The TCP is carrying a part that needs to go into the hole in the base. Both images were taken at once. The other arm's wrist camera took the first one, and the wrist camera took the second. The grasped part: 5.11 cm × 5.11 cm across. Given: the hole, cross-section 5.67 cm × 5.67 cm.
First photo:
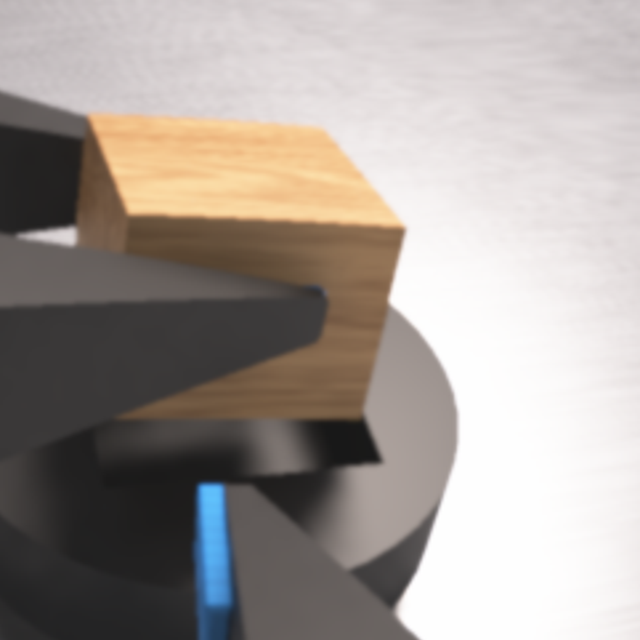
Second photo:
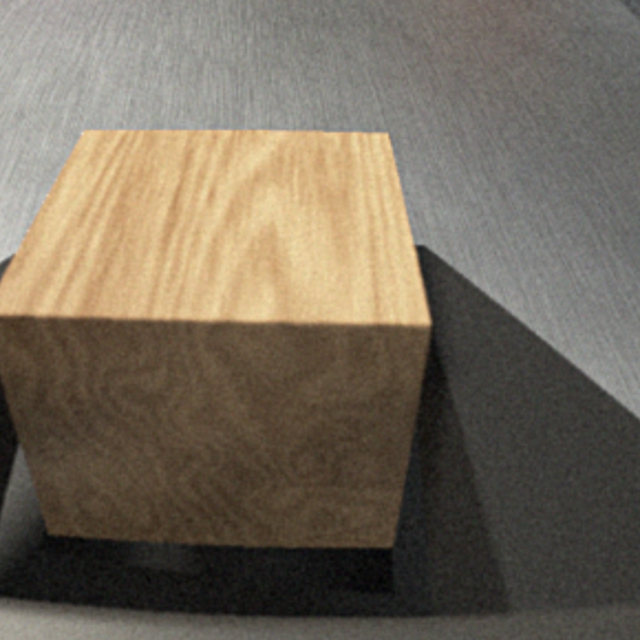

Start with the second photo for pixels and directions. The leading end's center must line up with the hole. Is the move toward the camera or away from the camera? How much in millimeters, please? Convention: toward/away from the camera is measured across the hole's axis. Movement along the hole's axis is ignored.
2.7 mm away

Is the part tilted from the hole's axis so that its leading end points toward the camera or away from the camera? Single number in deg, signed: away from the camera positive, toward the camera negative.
-5

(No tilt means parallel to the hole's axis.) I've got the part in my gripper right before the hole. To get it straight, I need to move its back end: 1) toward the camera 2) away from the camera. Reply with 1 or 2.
1
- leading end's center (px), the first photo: x=208, y=350
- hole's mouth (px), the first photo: x=218, y=378
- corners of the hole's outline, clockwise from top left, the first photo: x=69, y=304, x=312, y=289, x=384, y=464, x=104, y=488
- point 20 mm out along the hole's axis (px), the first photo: x=227, y=304
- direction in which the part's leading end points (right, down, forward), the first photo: [-0.10, 0.77, 0.63]
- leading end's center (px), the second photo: x=229, y=423
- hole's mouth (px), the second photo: x=231, y=436
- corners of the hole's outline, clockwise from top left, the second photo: x=104, y=304, x=377, y=346, x=394, y=595, x=39, y=549
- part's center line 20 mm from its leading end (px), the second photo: x=225, y=330
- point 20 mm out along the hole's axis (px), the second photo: x=248, y=360
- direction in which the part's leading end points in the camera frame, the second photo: [-0.01, 0.82, 0.58]
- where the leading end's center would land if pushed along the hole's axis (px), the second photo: x=224, y=447
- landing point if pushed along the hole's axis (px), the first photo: x=205, y=376

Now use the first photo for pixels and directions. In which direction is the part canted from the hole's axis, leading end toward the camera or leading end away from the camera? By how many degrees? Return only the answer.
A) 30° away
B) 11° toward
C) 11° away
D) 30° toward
B
